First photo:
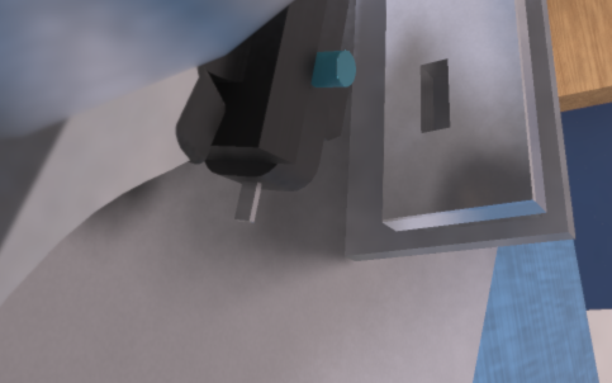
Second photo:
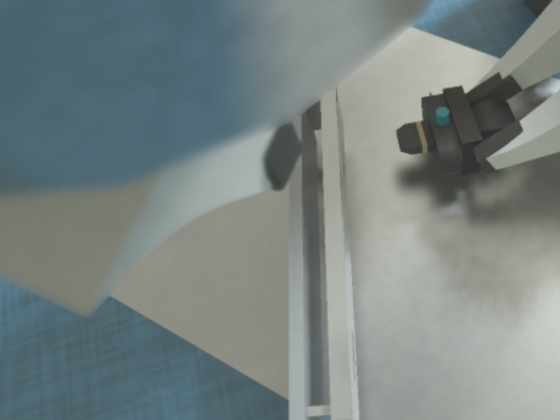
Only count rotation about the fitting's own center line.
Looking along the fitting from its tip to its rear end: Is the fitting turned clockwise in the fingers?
Yes

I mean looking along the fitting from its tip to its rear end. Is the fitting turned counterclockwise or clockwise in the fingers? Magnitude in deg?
Clockwise, 11°

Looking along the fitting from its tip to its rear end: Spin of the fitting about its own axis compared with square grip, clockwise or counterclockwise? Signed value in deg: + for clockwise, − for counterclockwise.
11

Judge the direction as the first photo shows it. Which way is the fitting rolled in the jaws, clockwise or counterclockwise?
Counterclockwise
